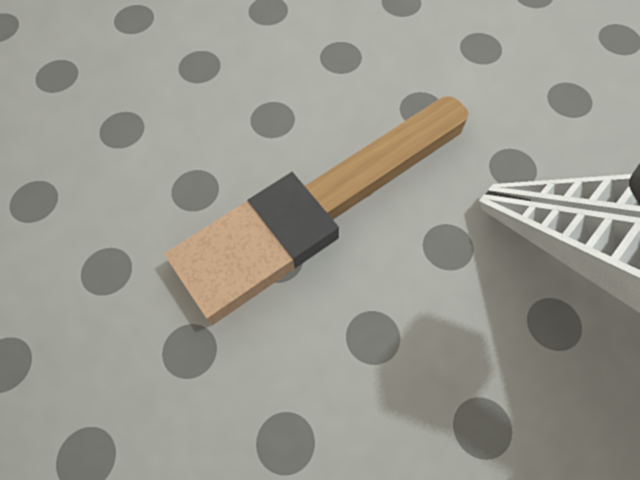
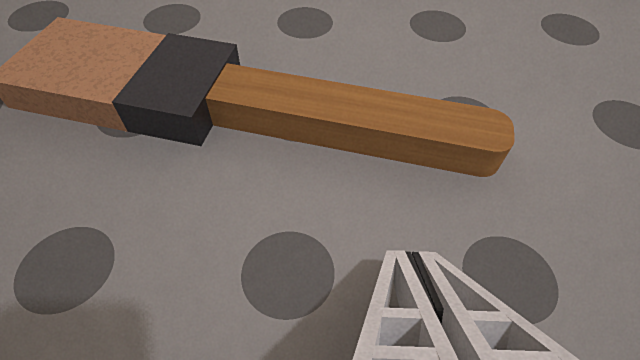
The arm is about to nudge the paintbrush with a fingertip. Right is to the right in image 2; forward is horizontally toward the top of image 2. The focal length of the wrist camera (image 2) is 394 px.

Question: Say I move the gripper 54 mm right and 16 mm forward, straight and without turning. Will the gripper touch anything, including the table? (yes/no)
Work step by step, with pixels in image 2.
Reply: Path of the gripper's tip: [409, 262] to [602, 210]
Height above the table: 8 mm to 8 mm
Nothing is in the way.
Answer: no
